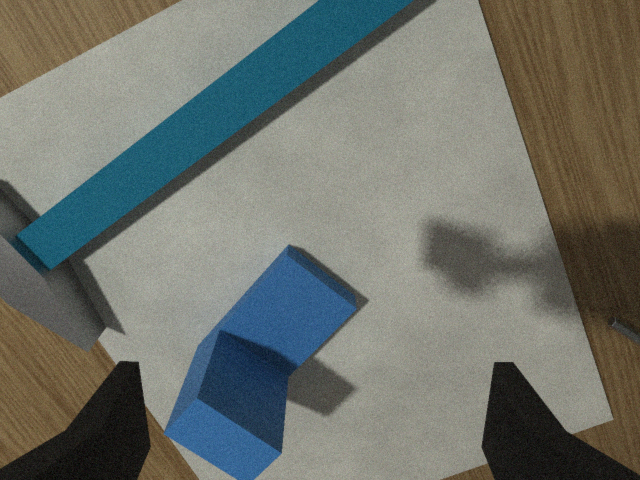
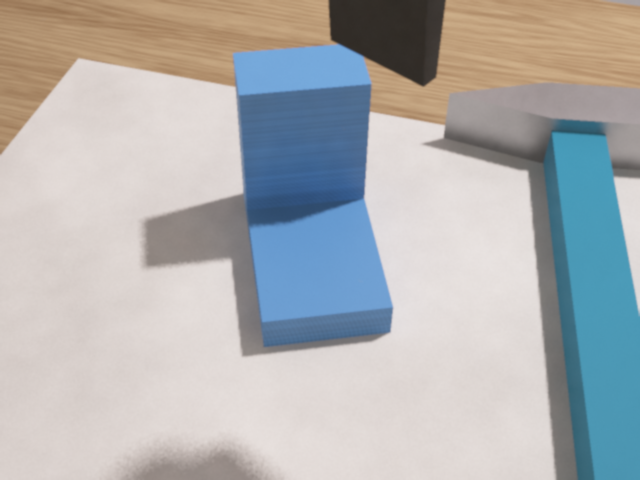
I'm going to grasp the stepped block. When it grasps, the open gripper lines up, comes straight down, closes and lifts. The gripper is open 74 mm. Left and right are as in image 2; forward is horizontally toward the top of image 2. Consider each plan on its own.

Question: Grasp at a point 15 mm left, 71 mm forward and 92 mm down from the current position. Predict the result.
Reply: The fingers miss it, and close on air.

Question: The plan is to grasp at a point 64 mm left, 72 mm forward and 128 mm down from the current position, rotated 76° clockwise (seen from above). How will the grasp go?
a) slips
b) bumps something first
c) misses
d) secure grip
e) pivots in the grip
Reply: a

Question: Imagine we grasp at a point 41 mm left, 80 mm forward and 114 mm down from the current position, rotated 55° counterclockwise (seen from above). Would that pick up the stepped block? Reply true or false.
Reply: true
